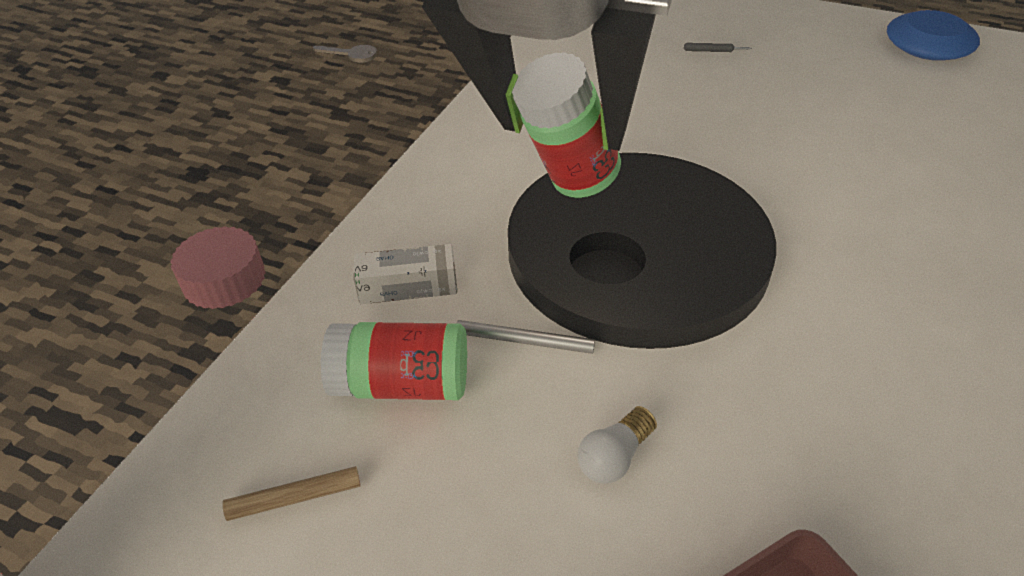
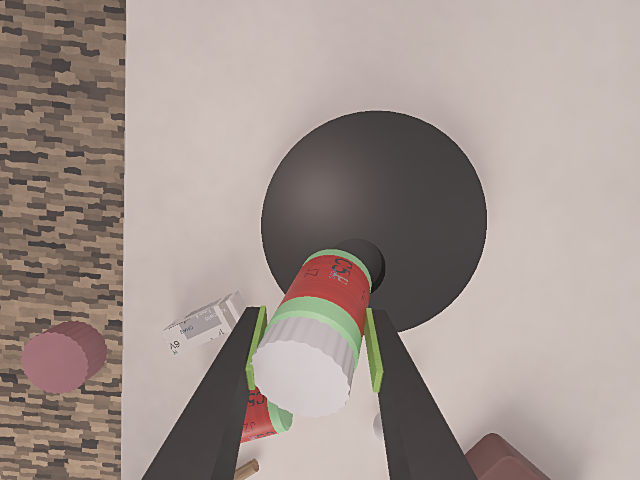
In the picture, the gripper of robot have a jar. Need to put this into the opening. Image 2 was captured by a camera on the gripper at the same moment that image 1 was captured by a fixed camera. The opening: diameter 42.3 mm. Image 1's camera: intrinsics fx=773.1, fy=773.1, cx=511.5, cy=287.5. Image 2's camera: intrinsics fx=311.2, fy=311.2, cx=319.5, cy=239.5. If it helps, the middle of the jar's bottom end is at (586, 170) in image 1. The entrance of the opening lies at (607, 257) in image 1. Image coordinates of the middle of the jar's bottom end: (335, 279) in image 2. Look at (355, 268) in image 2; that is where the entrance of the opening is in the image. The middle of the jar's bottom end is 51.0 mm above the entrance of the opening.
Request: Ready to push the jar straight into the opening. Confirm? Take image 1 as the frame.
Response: Not yet. Tilt the jar's back end 17.1° right and 14.0° away from the camera, pivoting on its leading end. Shift the jar 14.4 mm right and 9.7 mm toward the camera. Then guide it straight in.
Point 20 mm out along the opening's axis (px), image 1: (609, 230)
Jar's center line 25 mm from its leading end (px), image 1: (573, 139)
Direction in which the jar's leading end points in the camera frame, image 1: [0.34, 0.51, 0.79]
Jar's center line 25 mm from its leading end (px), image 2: (325, 308)
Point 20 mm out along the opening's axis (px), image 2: (358, 276)
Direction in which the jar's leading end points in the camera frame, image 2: [0.24, -0.42, 0.88]
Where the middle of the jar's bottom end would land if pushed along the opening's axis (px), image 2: (331, 259)
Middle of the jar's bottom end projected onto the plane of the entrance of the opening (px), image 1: (582, 243)
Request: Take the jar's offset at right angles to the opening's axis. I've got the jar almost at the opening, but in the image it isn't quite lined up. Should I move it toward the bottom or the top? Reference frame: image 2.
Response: bottom
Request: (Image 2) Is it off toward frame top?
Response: Yes
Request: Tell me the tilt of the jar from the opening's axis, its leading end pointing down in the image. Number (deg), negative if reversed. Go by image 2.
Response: -16.5
